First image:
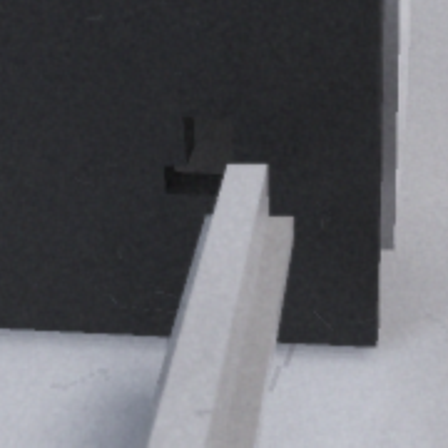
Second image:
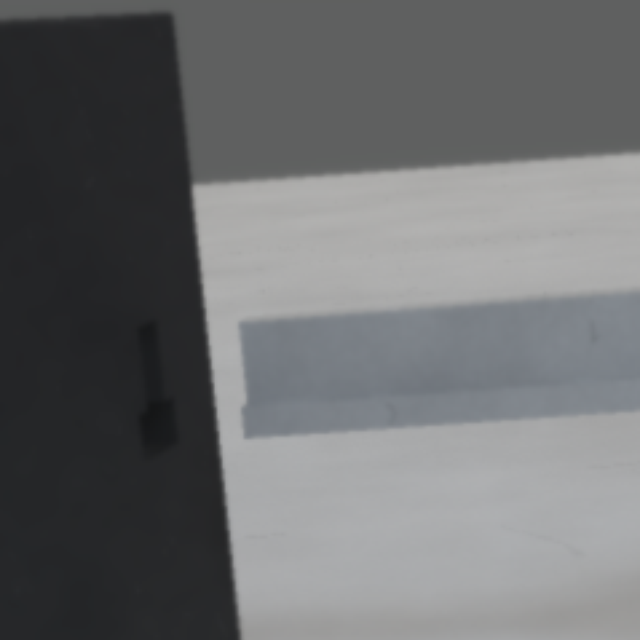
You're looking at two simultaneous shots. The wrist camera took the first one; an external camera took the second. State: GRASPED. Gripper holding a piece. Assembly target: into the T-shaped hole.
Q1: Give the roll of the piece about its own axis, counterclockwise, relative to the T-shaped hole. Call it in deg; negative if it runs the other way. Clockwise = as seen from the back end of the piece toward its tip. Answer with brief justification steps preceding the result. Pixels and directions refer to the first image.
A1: Across its tip, its midline runs from [204, 199] to [292, 201]
Matched to the T-shaped hole, that would run from [204, 199] to [292, 201]
So it's rolled about 0°
Final answer: 0
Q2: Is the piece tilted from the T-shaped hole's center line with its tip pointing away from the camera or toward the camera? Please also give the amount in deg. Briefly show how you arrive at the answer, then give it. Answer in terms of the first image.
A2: Tip at [248, 200]
30 mm back along its center line: [192, 440]
If it were straight, that would be at [177, 439]
The difference has a component of 3.5 px toward the camera
At about 8.42 px/mm, that's 3.5 / 8.42 = 0.4 mm
Its back end leans asin(0.4 / 30) = 1° that way, so its tip points away from the camera
Final answer: 1 deg away
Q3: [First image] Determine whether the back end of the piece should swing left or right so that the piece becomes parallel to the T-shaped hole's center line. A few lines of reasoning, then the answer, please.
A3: Tip at [248, 200]
30 mm back along its center line: [192, 440]
If it were straight, that would be at [177, 439]
The difference has a component of 13.9 px right
At about 11.7 px/mm, that's 13.9 / 11.7 = 1.2 mm
Its back end leans asin(1.2 / 30) = 2° that way, so its tip points left
Final answer: left
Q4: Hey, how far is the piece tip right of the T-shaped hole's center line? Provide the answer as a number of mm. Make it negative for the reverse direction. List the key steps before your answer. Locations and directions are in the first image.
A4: Tip at [248, 200], T-shaped hole at [209, 157]
Gap along the axis ≈ 7.1 mm
Pushed straight in, it lands at [260, 160]
Its miss has a component of 49.5 px right
Scale that way ≈ 8.27 px/mm
Offset = 49.5 / 8.27 = 6.0 mm
Final answer: +6.0
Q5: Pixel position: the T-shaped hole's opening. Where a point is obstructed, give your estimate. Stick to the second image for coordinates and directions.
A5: [154, 388]
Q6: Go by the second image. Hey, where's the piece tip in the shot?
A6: [249, 375]
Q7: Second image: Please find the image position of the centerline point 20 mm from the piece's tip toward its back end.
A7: [468, 359]
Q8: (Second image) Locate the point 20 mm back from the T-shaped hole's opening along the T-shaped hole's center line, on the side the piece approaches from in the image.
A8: [375, 373]
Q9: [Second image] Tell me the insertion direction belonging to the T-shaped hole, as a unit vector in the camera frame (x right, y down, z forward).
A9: [-0.98, 0.04, 0.17]
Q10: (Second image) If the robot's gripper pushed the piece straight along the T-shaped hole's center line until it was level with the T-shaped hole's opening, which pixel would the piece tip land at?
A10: [172, 380]
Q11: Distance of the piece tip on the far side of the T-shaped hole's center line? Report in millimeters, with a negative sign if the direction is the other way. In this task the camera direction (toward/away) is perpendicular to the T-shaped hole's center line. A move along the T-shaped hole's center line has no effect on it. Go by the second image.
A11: +6.2
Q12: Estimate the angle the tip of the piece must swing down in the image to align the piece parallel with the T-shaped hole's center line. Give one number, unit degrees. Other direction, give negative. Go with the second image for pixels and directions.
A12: 0
